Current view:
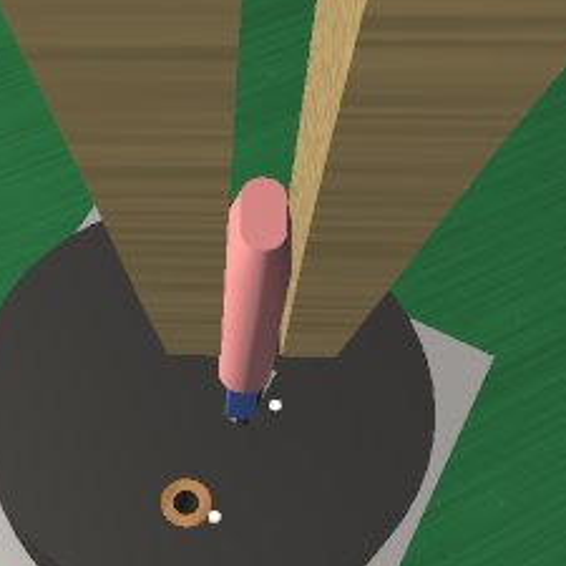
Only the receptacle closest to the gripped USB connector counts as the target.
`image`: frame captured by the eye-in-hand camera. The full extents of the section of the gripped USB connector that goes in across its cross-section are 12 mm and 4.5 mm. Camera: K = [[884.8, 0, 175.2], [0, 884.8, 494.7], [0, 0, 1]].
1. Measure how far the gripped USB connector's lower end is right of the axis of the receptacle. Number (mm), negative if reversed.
-2

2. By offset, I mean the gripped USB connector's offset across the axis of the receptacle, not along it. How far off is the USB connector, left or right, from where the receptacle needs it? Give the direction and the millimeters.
2 mm left

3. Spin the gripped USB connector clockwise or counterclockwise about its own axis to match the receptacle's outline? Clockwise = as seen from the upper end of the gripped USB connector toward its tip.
clockwise

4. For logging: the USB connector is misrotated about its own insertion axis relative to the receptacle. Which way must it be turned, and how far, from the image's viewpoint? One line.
clockwise 26 degrees

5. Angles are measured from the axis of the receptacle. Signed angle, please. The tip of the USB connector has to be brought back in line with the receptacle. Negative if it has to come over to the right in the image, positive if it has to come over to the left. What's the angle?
2°

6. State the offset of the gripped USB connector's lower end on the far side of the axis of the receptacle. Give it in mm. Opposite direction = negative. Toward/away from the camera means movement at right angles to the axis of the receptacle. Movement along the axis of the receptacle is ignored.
-5

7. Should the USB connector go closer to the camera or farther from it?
Farther

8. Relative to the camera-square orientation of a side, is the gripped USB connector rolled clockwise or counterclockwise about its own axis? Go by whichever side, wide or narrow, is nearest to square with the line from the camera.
counterclockwise

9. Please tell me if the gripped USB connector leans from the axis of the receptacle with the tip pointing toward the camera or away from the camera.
away

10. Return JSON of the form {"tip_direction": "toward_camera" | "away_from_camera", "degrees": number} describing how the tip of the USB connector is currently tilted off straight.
{"tip_direction": "away_from_camera", "degrees": 2}
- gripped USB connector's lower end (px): (239, 386)
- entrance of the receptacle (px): (248, 392)
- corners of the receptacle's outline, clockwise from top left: (250, 359), (276, 371), (245, 427), (219, 414)
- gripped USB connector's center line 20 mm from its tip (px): (248, 324)
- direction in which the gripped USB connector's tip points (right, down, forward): [0.01, 0.33, 0.94]
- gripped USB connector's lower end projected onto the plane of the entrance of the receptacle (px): (233, 416)
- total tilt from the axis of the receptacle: 3°
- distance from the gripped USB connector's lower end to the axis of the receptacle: 5 mm
